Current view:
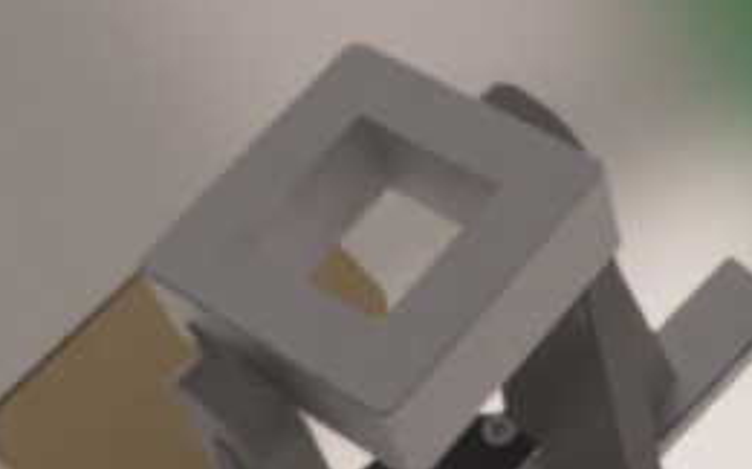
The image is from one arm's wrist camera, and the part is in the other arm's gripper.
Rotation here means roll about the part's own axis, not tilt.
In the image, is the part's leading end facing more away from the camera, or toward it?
toward
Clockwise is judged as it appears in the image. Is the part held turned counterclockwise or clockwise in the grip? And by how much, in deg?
counterclockwise, 5.6°
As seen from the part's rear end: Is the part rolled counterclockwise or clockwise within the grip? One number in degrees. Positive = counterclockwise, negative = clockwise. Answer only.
-5.6
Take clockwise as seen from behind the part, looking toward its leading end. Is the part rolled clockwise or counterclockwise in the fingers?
clockwise
